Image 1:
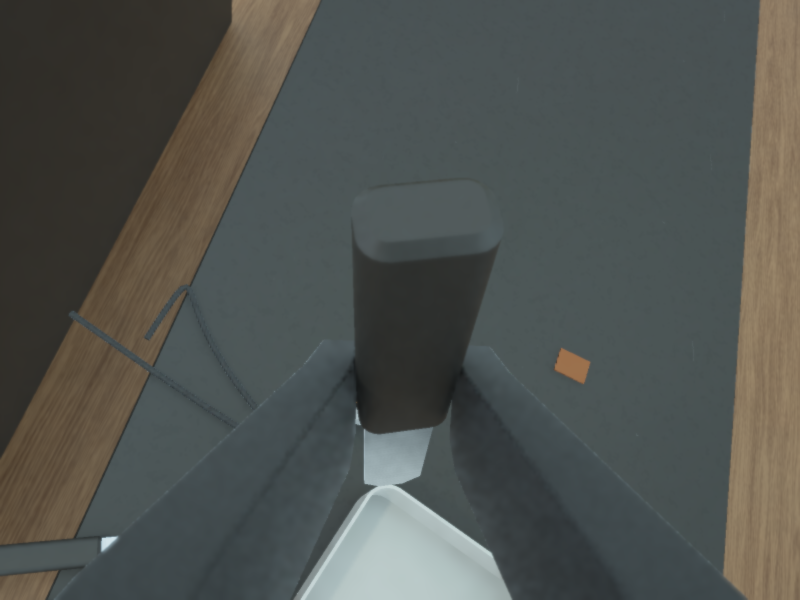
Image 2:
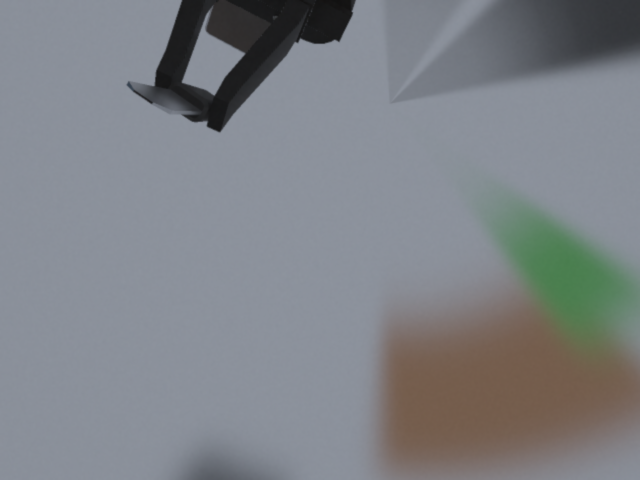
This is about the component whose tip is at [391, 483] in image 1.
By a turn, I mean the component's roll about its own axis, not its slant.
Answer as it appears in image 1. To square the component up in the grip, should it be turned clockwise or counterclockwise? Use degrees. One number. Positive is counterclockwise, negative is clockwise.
-11
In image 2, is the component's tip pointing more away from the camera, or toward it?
Toward
